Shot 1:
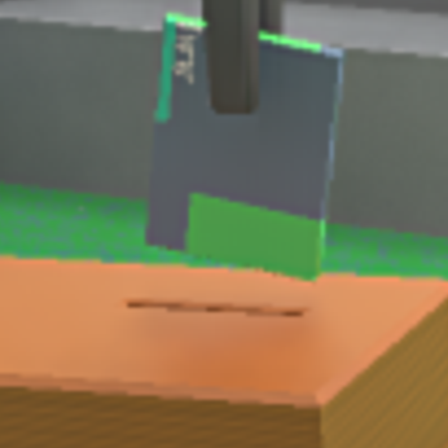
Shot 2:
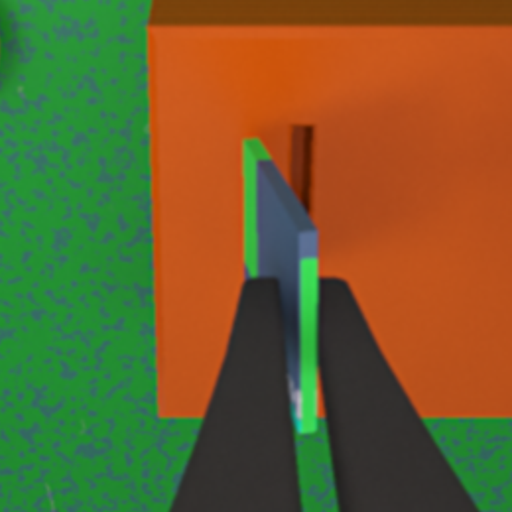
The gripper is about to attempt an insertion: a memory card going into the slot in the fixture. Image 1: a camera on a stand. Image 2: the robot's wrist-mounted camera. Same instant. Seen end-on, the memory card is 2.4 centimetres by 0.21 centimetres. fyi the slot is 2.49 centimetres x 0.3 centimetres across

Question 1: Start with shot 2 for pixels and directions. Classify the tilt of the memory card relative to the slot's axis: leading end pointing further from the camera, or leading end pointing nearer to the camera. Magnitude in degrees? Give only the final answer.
Further, 9°

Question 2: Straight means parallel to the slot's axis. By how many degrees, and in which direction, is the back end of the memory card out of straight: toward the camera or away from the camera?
9°, toward the camera

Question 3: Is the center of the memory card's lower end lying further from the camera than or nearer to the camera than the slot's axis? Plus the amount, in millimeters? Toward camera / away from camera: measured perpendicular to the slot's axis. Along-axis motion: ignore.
Nearer, 1.1 mm

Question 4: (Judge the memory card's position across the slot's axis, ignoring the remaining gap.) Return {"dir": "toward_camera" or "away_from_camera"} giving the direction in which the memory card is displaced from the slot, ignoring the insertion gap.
{"dir": "toward_camera"}

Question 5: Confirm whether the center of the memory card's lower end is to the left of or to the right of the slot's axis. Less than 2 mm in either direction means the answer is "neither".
Left

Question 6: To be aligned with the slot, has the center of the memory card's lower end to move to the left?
No
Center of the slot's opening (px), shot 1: (212, 307)
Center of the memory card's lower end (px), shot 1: (231, 260)
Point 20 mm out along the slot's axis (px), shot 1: (208, 156)
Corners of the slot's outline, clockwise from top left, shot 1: (120, 304), (128, 299), (305, 309), (298, 314)
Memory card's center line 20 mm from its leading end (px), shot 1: (245, 121)
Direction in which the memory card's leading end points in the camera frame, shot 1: [-0.06, 0.83, 0.55]
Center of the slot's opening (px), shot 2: (300, 203)
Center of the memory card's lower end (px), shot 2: (251, 219)
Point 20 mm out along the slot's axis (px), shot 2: (313, 289)
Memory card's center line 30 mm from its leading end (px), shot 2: (304, 326)
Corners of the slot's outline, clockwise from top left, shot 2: (292, 127), (313, 127), (307, 274), (287, 274)
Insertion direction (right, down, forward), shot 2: [0.00, -0.36, 0.93]
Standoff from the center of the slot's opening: 4.5 mm
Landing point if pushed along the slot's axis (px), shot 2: (250, 201)
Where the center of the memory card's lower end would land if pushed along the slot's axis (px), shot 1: (232, 293)
